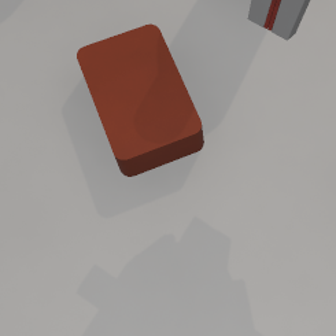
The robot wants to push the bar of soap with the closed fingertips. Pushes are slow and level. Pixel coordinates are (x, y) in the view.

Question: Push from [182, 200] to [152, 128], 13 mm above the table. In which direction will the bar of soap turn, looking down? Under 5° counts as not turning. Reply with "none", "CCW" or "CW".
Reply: none

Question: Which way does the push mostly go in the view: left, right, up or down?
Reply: up
